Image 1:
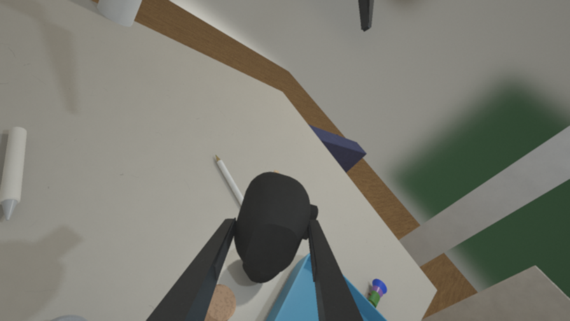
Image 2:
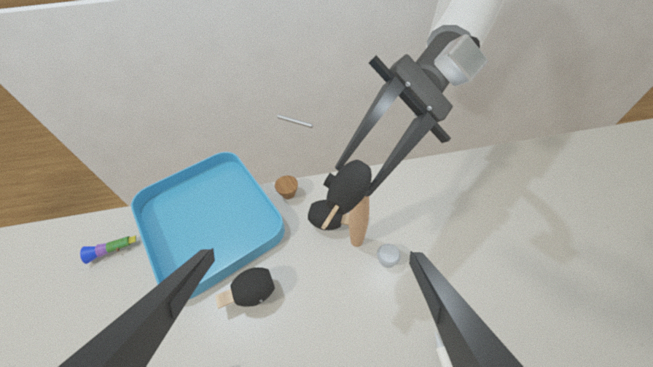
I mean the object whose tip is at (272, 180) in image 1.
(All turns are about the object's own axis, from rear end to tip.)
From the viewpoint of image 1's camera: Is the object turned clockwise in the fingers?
yes

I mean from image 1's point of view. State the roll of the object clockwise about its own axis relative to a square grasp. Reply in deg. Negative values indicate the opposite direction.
18

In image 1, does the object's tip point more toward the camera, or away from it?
away

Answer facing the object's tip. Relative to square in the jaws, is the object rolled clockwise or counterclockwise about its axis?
counterclockwise

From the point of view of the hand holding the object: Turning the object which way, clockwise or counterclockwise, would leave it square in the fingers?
counterclockwise
